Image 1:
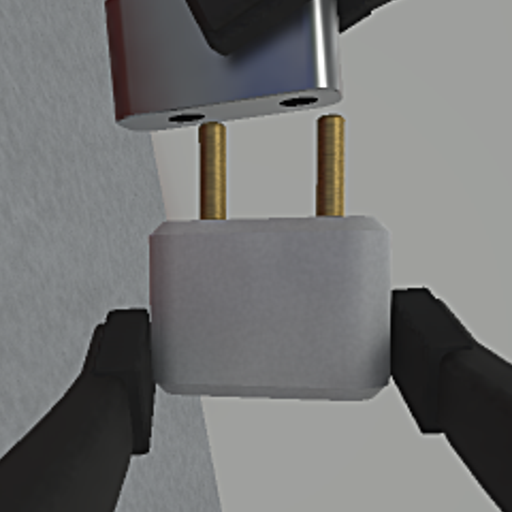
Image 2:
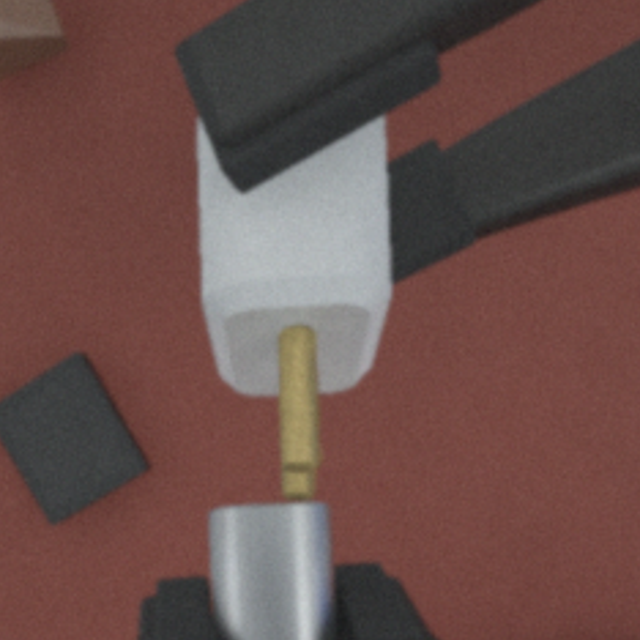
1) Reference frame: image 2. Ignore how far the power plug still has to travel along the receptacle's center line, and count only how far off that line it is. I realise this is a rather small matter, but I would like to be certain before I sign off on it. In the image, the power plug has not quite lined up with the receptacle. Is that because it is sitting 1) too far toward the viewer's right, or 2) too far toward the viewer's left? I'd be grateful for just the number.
1
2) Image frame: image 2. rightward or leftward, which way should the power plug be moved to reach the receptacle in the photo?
leftward
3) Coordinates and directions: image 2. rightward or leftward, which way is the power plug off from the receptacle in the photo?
rightward
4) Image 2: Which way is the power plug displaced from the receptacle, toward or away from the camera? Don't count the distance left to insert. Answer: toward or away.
toward
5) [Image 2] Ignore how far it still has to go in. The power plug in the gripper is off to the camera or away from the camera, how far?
To the camera, 5 mm.
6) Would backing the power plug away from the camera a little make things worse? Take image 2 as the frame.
No
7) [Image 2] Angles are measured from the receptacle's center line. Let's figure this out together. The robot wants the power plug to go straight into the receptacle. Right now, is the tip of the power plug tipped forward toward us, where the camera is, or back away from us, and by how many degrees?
Forward toward us, 4 degrees.
